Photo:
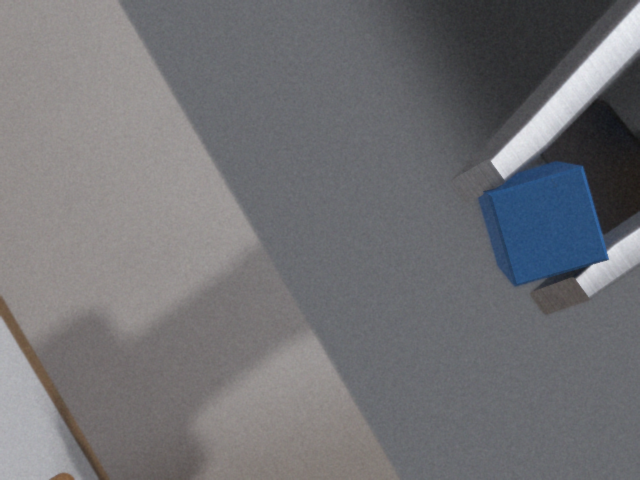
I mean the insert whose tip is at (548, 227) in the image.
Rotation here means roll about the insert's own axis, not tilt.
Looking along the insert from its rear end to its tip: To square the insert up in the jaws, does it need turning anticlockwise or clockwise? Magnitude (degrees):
19° clockwise
